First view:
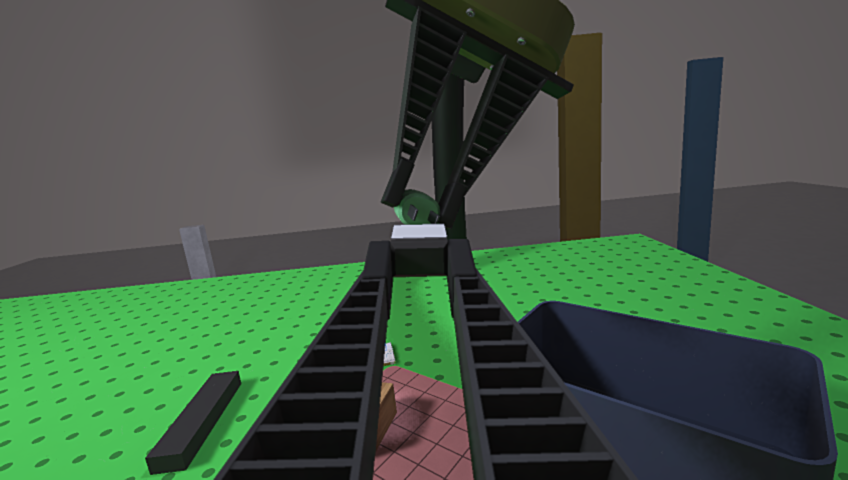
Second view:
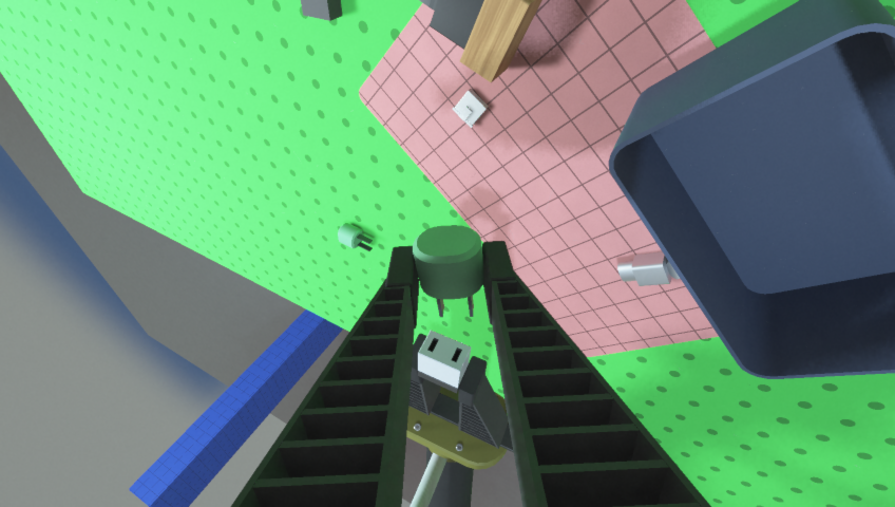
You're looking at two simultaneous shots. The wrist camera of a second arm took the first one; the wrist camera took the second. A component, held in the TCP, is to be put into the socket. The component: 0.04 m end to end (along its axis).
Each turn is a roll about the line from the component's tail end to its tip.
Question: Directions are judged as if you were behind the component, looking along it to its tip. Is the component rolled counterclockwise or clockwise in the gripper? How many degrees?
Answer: clockwise, 6°
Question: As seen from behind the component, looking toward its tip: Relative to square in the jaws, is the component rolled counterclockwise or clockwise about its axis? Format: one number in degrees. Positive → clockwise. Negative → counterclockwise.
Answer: +6
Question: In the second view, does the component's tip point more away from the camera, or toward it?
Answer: away
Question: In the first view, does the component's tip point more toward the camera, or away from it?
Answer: toward
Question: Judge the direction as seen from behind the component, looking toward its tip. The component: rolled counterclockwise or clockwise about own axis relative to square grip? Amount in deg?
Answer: clockwise, 6°
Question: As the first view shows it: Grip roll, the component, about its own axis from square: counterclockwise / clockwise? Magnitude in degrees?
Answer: counterclockwise, 6°
